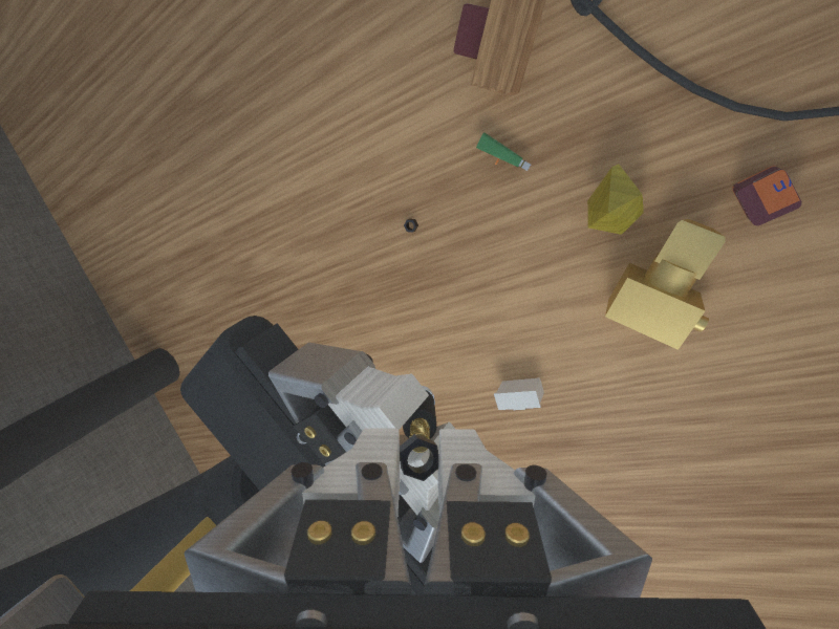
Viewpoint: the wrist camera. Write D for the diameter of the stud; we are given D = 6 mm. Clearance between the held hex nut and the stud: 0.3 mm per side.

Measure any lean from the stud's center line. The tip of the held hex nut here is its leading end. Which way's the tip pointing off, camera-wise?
Away from the camera.
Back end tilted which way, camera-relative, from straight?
Toward the camera.
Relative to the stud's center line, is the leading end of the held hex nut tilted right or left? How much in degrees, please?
Left, 11°
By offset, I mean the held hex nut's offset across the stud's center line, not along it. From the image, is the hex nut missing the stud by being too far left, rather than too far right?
Yes
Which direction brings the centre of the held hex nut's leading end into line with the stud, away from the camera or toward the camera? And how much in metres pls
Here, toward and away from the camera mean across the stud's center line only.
0.000 m
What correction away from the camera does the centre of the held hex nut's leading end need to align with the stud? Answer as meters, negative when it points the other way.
0.000
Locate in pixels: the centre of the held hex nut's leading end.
[417, 454]
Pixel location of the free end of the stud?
[419, 443]
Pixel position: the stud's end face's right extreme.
[429, 443]
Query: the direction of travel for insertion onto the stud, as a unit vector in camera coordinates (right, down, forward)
[0.00, -0.09, 1.00]
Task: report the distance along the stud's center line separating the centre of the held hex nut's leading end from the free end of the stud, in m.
0.009 m
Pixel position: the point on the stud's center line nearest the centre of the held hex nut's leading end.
[419, 456]
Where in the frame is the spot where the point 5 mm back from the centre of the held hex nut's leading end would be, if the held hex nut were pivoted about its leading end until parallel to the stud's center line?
[416, 461]
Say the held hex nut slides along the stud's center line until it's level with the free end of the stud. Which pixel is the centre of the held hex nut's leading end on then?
[417, 441]
